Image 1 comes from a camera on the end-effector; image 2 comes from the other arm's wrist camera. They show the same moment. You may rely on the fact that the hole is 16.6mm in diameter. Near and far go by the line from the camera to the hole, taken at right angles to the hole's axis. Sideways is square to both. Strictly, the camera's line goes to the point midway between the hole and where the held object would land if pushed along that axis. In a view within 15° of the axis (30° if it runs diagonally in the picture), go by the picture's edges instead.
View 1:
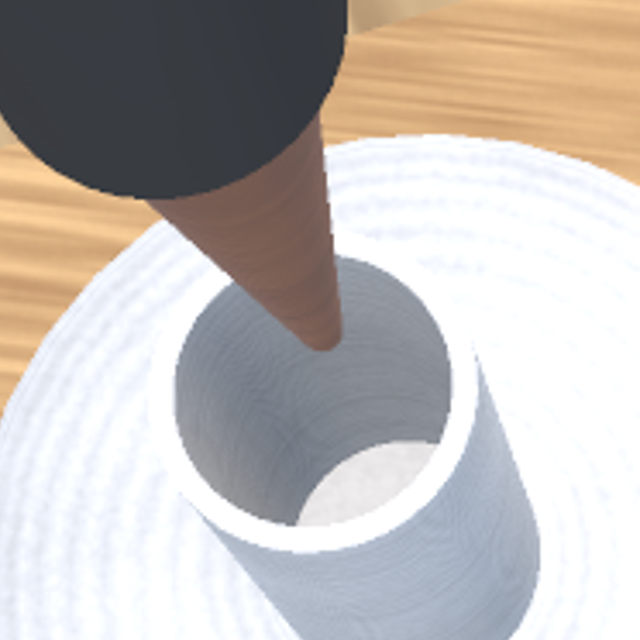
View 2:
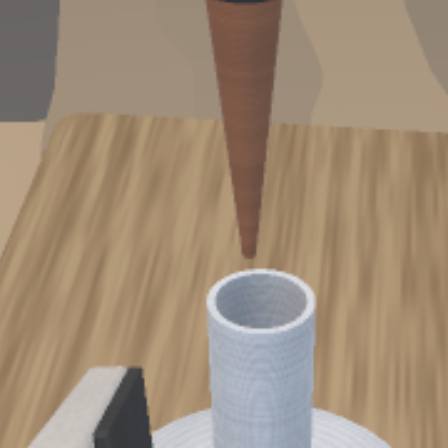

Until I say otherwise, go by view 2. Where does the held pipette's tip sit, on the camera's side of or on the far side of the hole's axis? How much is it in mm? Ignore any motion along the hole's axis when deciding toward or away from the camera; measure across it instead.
Far side, 0.3 mm

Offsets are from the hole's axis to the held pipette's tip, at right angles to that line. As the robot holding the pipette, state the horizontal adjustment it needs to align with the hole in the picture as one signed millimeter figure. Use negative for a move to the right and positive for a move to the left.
-2.1 mm

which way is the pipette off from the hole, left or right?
left
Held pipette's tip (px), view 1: (321, 331)
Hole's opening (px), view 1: (312, 388)
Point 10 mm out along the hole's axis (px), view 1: (286, 344)
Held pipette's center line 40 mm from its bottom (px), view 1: (199, 93)
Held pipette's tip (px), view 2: (249, 254)
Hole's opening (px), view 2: (261, 300)
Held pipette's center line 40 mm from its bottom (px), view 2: (244, 34)
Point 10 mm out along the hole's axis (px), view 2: (260, 253)
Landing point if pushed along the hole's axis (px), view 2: (249, 299)
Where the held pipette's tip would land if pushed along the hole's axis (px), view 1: (344, 374)
